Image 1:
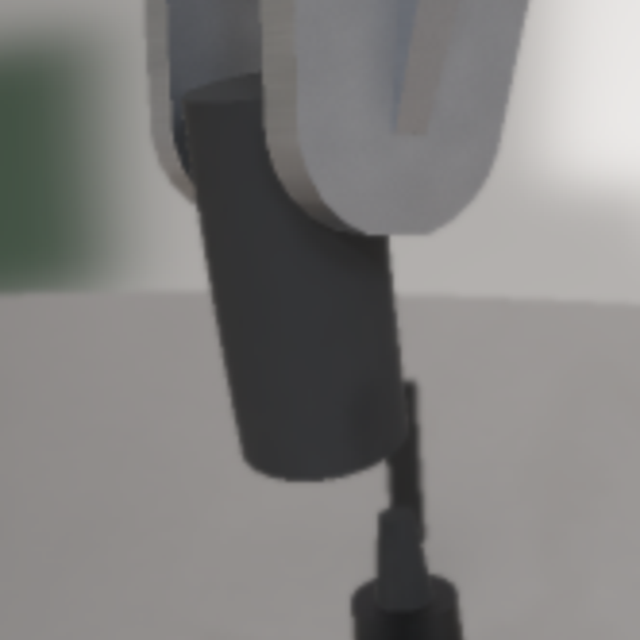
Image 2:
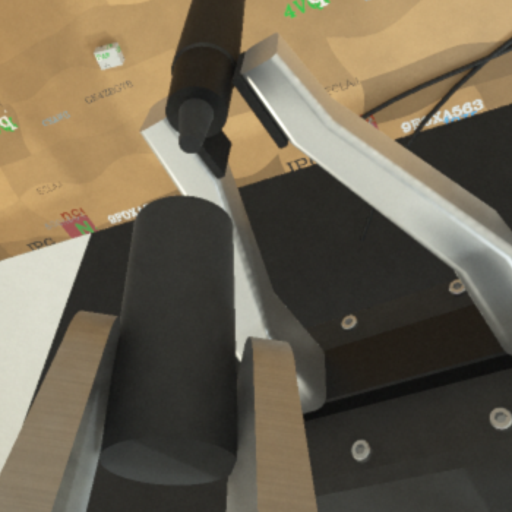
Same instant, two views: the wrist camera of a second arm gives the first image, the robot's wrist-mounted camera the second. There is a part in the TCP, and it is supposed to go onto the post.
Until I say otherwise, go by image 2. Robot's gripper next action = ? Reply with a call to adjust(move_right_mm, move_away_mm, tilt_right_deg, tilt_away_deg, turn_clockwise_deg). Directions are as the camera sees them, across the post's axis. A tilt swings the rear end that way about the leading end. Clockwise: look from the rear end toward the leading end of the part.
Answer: adjust(-1.6, -8.5, -5, -7, 0)
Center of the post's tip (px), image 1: (396, 513)
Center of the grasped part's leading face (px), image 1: (325, 439)
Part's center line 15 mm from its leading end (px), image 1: (303, 293)
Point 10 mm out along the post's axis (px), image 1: (389, 424)
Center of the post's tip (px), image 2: (190, 144)
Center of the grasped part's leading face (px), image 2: (183, 226)
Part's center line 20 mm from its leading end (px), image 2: (176, 344)
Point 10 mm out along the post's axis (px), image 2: (182, 182)
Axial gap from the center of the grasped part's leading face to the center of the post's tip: 11.1 mm
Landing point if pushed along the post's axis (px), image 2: (191, 182)
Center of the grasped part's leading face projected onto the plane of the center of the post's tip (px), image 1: (336, 543)
